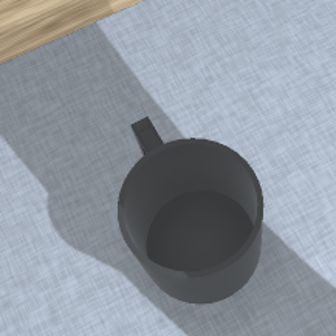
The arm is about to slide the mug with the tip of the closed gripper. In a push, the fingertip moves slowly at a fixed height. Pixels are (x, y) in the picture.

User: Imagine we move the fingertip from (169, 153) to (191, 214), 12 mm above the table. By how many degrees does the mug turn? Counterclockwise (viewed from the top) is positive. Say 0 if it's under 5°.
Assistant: 0
